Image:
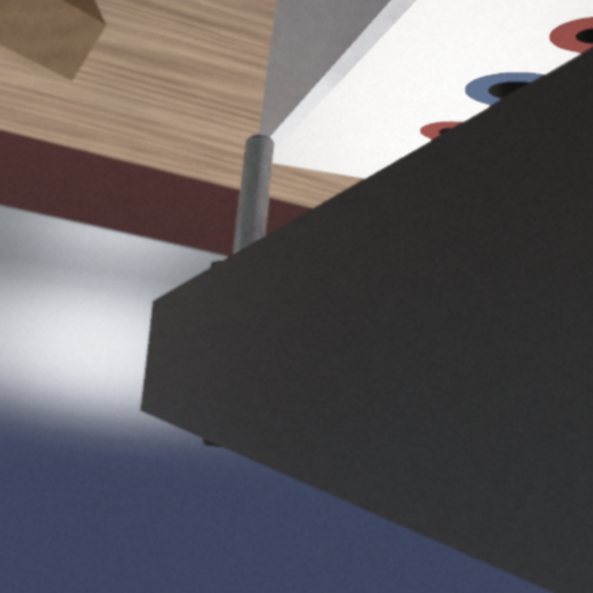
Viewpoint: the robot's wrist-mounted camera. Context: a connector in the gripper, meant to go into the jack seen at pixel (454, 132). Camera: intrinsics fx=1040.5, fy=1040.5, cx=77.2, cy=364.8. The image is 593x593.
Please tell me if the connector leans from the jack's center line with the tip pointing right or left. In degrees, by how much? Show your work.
Tip at (260, 137)
10 mm back along its center line: (252, 209)
If it were straight, that would be at (250, 208)
The difference has a component of 1.7 px right
At about 7.35 px/mm, that's 1.7 / 7.35 = 0.2 mm
Its tail end leans asin(0.2 / 10) = 1° that way, so its tip points left
So: 1° left
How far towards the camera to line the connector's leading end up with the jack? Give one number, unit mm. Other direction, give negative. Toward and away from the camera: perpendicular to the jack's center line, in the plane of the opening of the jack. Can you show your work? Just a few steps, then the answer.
Tip at (260, 137), jack at (454, 132)
Gap along the axis ≈ 5.3 mm
Pushed straight in, it lands at (265, 99)
Its miss has a component of 19.3 px towards the camera
Scale that way ≈ 2.45 px/mm
Offset = 19.3 / 2.45 = 7.9 mm
So: -7.9
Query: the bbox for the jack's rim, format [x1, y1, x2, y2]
[438, 126, 471, 137]
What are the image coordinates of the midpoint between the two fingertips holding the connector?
(215, 365)
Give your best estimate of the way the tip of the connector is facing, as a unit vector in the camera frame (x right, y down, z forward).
[0.12, -0.99, 0.04]
